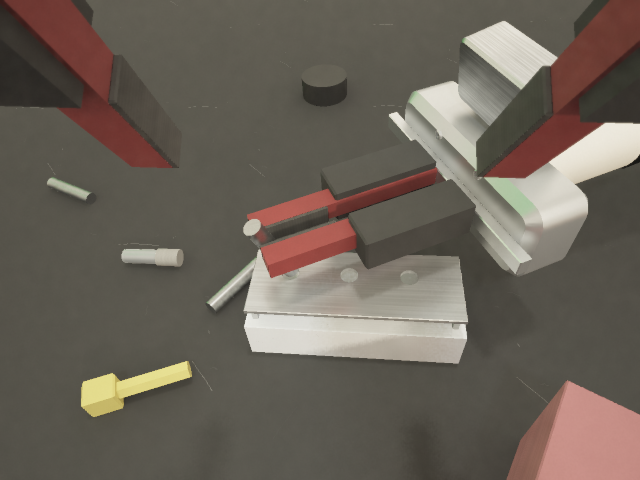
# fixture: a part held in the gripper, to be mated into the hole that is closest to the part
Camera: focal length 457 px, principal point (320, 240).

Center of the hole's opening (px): (290, 272)
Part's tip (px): (291, 269)
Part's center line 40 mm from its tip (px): (255, 230)
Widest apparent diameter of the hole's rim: 18 px
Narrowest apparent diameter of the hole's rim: 14 px
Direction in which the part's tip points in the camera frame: [0.36, 0.49, 0.79]
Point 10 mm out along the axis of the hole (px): (288, 260)
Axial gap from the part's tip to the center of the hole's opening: 2 mm
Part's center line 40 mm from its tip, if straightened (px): (282, 214)
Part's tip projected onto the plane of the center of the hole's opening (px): (291, 271)
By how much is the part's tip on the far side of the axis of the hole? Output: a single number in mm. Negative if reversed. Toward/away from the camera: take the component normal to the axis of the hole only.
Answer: +1
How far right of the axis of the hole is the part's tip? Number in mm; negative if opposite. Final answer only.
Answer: +1
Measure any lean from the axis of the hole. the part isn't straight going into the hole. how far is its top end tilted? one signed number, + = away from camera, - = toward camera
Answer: -7°
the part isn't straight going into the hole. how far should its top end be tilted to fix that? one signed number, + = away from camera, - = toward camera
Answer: +7°
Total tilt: 21 deg
